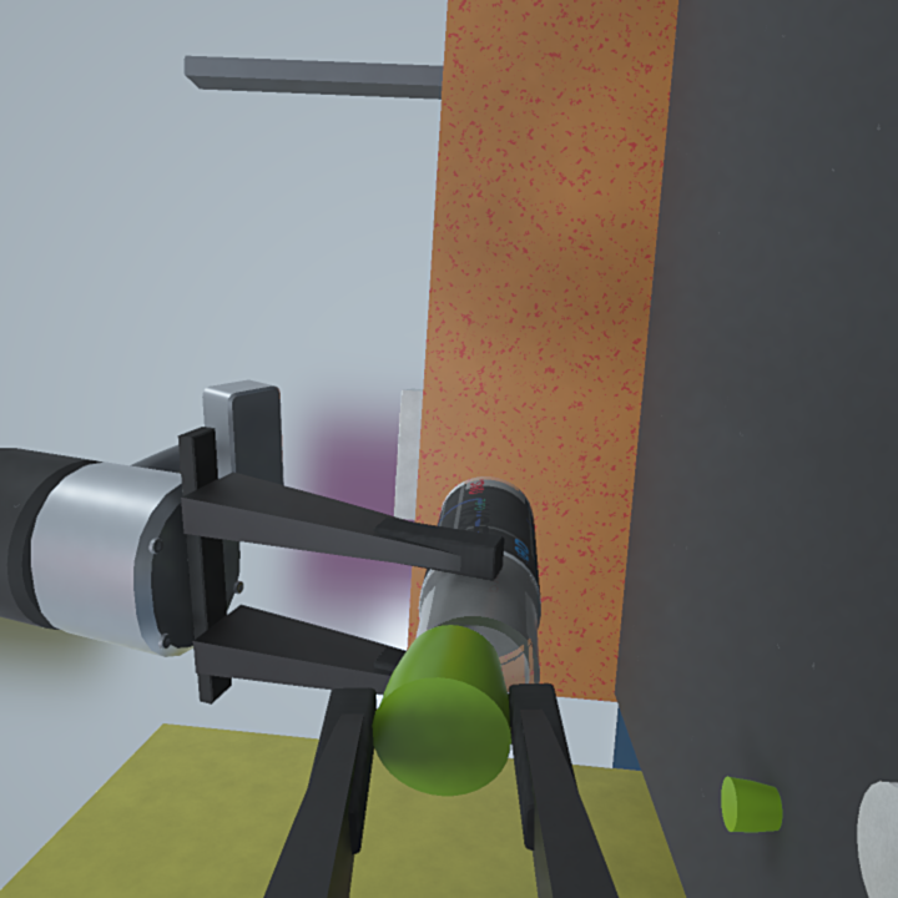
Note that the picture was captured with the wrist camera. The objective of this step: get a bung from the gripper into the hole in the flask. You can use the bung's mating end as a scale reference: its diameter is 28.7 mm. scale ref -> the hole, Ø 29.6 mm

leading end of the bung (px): [453, 667]
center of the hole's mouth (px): [474, 674]
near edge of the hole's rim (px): [479, 625]
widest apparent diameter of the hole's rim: 110 px
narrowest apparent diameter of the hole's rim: 95 px
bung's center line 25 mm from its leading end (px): [442, 732]
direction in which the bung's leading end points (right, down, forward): [0.10, -0.29, 0.95]
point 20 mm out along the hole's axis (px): [471, 720]
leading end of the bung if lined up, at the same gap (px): [472, 702]
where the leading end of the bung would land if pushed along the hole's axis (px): [456, 641]
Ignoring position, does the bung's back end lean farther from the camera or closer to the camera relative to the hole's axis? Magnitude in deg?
0°
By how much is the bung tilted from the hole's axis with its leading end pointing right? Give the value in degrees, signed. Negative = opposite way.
+1
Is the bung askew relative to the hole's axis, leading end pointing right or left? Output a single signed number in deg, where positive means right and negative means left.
+1
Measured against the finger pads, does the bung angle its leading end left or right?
right
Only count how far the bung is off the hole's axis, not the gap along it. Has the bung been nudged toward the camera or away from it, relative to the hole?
Toward it
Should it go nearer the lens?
No
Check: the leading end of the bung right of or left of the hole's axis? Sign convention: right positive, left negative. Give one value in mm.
-5.8
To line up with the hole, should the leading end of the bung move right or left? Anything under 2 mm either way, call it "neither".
right
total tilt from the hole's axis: 1°
